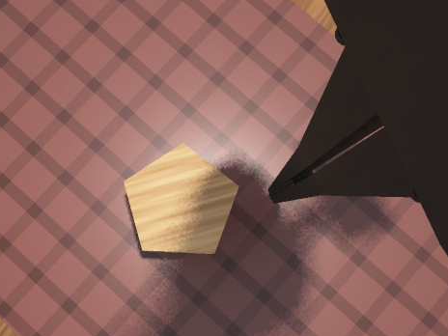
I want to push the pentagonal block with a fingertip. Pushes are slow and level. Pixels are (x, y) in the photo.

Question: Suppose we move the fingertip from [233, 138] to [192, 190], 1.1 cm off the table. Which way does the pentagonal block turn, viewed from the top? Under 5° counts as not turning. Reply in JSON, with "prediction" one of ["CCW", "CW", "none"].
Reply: {"prediction": "none"}
